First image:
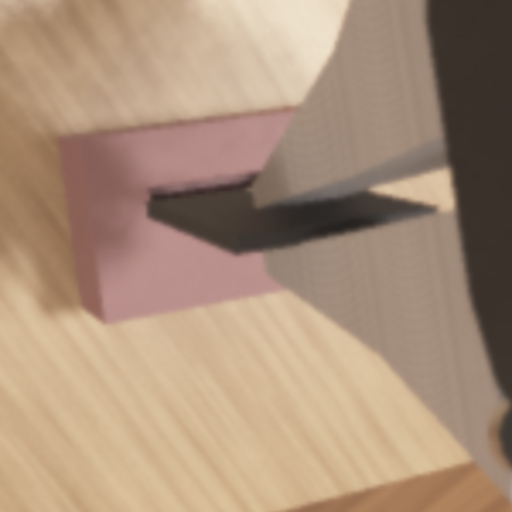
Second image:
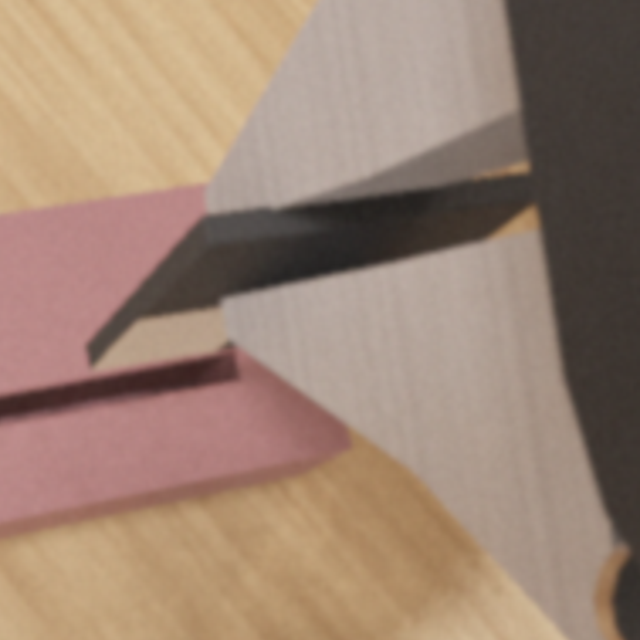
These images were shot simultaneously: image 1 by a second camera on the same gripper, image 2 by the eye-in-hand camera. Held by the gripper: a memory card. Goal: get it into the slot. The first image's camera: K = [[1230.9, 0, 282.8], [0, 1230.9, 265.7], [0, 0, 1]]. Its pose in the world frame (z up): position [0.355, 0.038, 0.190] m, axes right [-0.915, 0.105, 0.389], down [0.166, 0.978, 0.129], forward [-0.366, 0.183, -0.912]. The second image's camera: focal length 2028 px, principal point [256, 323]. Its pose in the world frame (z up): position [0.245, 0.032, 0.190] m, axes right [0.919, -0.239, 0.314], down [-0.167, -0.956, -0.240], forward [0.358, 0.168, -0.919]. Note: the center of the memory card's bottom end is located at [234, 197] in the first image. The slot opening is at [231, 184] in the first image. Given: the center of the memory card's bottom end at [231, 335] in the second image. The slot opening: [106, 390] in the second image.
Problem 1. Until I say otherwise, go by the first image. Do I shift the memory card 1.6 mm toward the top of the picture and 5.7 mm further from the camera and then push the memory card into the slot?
Yes. It's already straight, so go ahead.

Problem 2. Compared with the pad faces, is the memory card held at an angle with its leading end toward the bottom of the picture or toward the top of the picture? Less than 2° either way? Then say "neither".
up
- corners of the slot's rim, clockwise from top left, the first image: [148, 187], [307, 164], [309, 181], [151, 206]
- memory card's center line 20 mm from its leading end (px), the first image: [296, 216]
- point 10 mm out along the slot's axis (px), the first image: [256, 189]
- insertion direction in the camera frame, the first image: [-0.39, -0.13, 0.91]
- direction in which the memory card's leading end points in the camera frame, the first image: [-0.39, -0.16, 0.91]
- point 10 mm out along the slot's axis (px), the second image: [136, 364]
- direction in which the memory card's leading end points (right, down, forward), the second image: [-0.31, 0.27, 0.91]
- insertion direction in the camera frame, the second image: [-0.31, 0.24, 0.92]
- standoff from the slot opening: 17.1 mm
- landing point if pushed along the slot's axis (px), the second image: [171, 381]
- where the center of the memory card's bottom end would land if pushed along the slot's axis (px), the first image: [192, 188]

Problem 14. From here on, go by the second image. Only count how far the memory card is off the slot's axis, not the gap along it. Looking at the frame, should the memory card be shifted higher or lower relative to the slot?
Lower

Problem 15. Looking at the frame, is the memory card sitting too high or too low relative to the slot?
Too high
